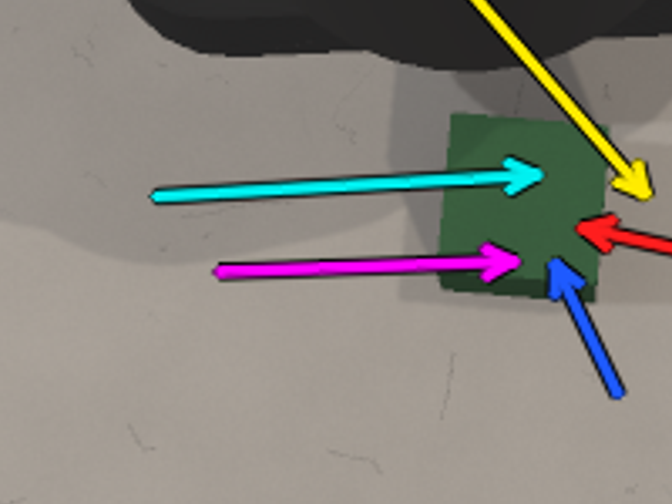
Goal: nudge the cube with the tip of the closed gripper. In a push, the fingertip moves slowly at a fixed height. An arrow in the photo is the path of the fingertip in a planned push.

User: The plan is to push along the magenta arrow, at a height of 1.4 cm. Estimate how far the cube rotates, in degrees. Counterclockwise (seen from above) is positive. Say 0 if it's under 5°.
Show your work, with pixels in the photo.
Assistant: The push goes from (220, 271) to (512, 261).
In the photo, it goes mostly right.
The center of mass is at (524, 209).
The push's line passes below the center of mass.
Pushing right, below the center of mass, turns it counterclockwise.
Answer: 34
